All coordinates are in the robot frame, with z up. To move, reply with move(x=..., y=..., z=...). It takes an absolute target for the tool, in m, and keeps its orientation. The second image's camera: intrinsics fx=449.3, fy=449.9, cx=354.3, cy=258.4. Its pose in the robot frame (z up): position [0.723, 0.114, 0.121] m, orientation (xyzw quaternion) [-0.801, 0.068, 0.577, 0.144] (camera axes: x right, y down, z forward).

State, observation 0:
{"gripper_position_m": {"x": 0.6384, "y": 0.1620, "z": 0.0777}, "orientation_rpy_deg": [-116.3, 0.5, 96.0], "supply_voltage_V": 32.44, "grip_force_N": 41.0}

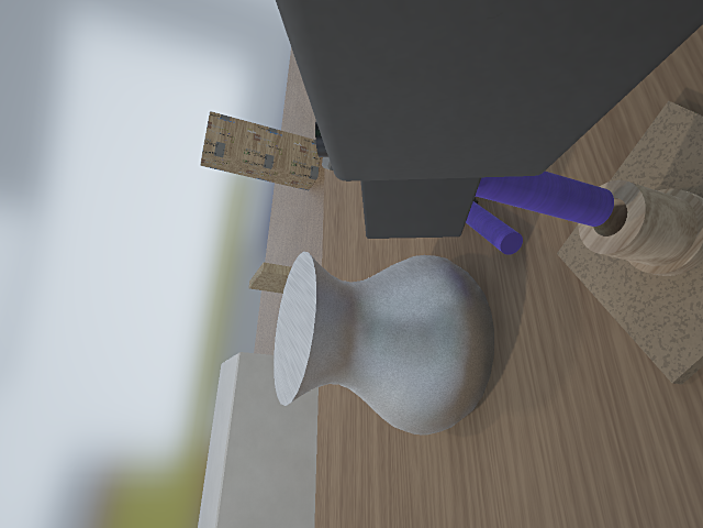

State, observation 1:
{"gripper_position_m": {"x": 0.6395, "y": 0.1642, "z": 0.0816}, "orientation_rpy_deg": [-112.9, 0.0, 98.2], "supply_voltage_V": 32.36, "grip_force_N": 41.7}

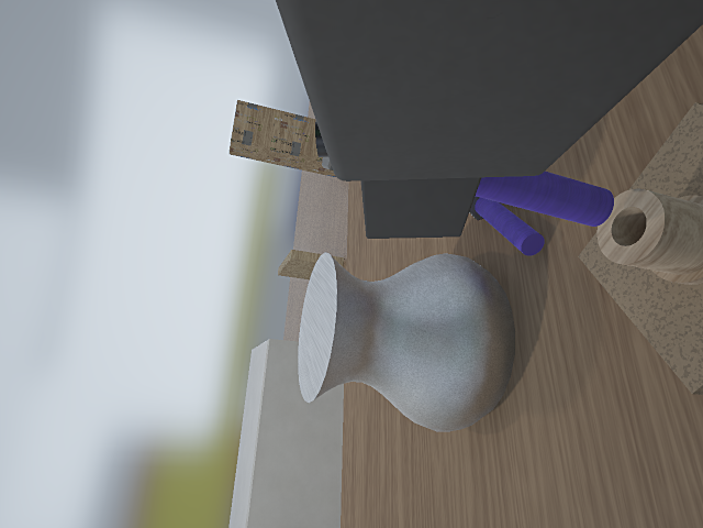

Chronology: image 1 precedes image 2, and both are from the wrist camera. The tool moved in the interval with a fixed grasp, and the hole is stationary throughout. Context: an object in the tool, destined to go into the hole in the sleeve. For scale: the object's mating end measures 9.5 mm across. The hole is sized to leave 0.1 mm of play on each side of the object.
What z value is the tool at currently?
0.0816

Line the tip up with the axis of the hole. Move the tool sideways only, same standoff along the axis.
move(x=0.6405, y=0.1603, z=0.0816)

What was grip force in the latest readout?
41.7 N

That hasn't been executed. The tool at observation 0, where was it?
{"x": 0.6384, "y": 0.1620, "z": 0.0777}

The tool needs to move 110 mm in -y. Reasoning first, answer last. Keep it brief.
Now at {"x": 0.6395, "y": 0.1642, "z": 0.0816}
Move by {"x": 0.0000, "y": -0.1100, "z": 0.0000}
x: 0.6395 + 0.0000 = 0.6395
y: 0.1642 - 0.1100 = 0.0542
z: 0.0816 + 0.0000 = 0.0816
Final answer: move(x=0.6395, y=0.0542, z=0.0816)
